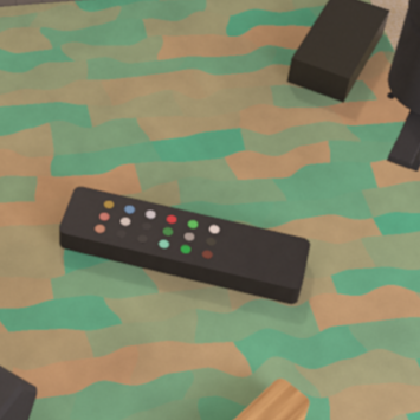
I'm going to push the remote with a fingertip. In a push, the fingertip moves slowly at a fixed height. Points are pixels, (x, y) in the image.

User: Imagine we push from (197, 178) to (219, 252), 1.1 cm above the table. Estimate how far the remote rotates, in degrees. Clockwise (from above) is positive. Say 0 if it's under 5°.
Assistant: 21
